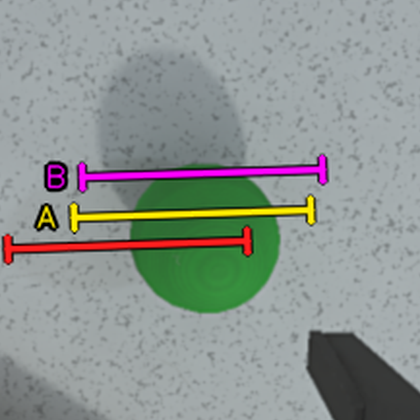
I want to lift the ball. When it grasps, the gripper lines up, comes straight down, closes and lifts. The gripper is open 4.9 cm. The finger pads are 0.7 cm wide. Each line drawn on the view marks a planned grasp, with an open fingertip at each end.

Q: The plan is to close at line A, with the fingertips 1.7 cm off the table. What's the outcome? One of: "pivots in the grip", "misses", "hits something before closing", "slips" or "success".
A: success
